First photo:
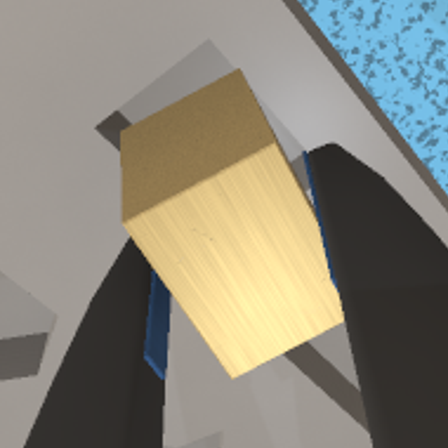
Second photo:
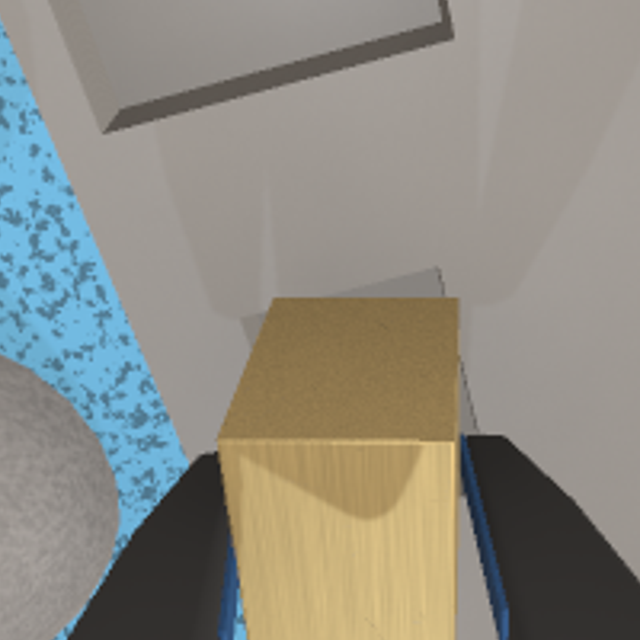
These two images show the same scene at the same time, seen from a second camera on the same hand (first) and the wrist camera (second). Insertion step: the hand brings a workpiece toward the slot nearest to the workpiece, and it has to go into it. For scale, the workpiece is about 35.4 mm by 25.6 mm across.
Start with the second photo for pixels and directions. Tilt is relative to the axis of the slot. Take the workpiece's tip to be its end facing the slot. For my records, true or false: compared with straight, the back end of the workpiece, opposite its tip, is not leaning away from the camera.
False
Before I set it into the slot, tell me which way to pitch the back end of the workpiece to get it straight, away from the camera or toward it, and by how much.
Toward the camera by 2°
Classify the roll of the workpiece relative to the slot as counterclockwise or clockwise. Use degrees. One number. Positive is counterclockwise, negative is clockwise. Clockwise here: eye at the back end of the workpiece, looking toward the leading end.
-12
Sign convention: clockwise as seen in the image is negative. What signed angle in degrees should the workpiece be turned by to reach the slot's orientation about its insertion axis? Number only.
12
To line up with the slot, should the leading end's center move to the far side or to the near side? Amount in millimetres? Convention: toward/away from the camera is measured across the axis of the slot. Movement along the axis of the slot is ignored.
Far side, 2.5 mm
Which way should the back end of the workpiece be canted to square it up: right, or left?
It should be canted right.
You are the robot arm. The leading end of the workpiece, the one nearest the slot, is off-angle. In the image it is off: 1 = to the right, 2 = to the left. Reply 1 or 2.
1
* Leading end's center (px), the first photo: [222, 172]
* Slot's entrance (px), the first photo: [215, 152]
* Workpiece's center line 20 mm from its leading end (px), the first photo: [237, 219]
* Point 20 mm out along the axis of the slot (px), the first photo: [216, 206]
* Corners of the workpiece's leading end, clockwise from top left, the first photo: [120, 130], [239, 67], [315, 209], [208, 265]
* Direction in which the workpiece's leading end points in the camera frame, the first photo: [-0.20, -0.44, 0.88]
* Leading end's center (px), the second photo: [372, 407]
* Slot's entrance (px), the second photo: [373, 409]
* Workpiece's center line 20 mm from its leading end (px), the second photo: [358, 486]
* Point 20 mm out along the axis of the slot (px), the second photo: [381, 479]
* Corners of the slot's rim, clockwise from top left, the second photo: [239, 318], [438, 266], [492, 489], [317, 533]
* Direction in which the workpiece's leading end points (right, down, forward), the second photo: [0.05, -0.54, 0.84]
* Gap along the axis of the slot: 4.3 mm
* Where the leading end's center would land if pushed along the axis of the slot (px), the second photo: [370, 394]
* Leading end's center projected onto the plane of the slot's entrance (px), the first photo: [222, 161]
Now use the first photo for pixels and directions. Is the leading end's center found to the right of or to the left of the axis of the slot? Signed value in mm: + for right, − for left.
+1.4
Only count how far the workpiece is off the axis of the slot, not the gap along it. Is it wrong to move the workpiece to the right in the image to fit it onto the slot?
Yes
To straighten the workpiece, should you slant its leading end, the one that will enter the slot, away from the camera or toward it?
toward
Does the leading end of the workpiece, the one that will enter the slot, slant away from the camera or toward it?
away
